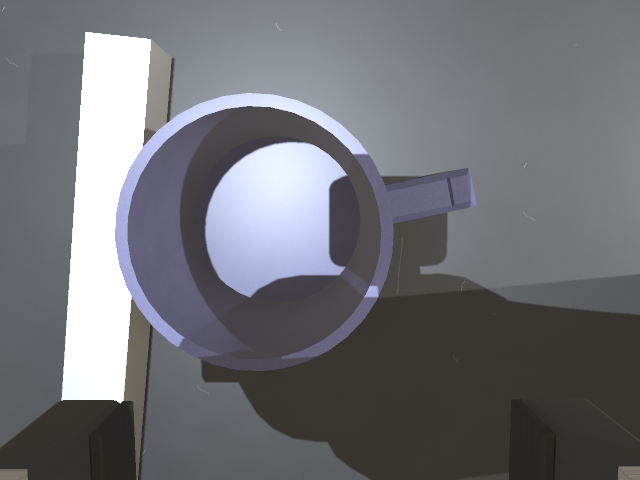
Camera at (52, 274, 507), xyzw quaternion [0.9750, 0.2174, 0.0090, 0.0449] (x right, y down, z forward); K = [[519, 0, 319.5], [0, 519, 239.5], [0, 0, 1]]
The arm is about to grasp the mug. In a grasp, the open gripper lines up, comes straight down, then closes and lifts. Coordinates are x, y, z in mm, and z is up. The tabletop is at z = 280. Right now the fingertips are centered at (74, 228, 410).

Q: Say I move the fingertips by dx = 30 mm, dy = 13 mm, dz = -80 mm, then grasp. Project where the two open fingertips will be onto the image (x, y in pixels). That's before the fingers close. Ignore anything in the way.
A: (309, 341) and (518, 340)

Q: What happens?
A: A finger hits the mug on the way in.
